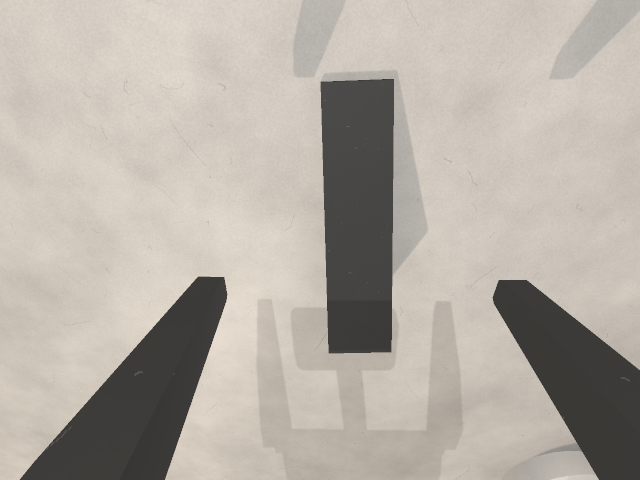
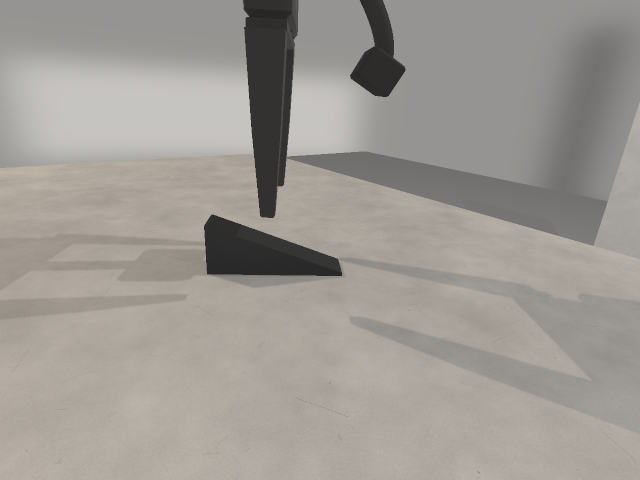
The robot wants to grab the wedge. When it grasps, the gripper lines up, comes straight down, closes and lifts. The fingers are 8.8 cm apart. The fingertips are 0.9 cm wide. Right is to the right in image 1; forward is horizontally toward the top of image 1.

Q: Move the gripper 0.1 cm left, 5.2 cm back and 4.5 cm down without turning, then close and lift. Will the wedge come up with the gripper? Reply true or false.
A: true

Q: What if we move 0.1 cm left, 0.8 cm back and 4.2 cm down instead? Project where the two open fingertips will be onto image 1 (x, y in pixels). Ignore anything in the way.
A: (249, 242) and (444, 244)
